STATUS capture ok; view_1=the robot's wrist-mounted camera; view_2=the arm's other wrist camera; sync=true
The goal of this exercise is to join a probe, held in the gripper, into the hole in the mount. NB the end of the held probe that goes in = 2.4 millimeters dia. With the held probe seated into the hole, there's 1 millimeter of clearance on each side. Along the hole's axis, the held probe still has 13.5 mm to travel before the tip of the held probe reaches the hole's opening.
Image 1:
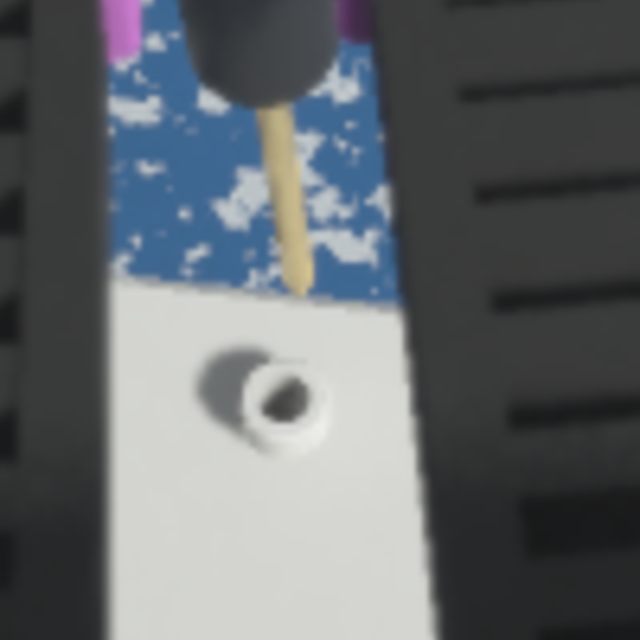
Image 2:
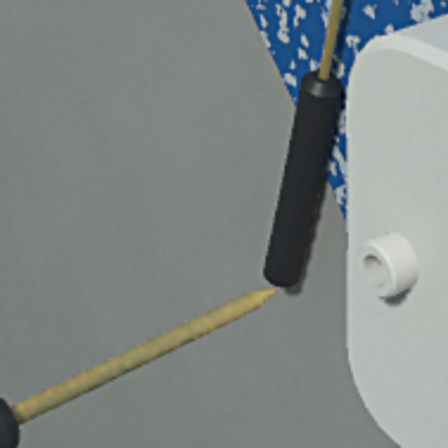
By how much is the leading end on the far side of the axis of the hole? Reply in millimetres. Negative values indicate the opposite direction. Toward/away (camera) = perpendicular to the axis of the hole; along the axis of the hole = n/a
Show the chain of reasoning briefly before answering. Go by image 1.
Image 1: leading end at [300, 296], hole at [283, 397]
Image 2: leading end at [275, 289], hole at [374, 271]
Let g be the gap along the axis, d the offset away from image 1's camera, and s the offset to the right in image 1
s ≈ 1.5 mm
In image 1 it looks 7.7 mm out along the axis: 0.37 g + 0.93 d - 0.01 s = 7.7
In image 2 it looks 12.1 mm out along the axis: 0.82 g + 0.5 d - 0.29 s = 12.1
Solving: g = 13.5 mm, d = 2.9 mm
Final answer: 2.9
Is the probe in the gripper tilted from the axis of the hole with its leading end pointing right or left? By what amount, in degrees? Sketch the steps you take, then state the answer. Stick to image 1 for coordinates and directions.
Leading end at [300, 296]
30 mm back along its center line: [274, 116]
If it were straight, that would be at [297, 112]
The difference has a component of 22.8 px left
At about 15.37 px/mm, that's 22.8 / 15.37 = 1.5 mm
Its back end leans asin(1.5 / 30) = 3° that way, so its leading end points right
Final answer: 3° right
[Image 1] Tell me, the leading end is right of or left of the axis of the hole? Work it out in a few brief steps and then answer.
Leading end at [300, 296], hole at [283, 397]
Gap along the axis ≈ 13.5 mm
Pushed straight in, it lands at [302, 362]
Its miss has a component of 19.1 px right
Scale that way ≈ 12.59 px/mm
Offset = 19.1 / 12.59 = 1.5 mm
Final answer: right
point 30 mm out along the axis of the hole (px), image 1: [278, 240]
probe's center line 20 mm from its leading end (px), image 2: [142, 354]
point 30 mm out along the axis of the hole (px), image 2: [180, 355]
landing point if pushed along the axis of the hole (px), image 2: [358, 253]
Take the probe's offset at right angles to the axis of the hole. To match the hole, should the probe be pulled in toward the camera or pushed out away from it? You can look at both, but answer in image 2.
Pulled in
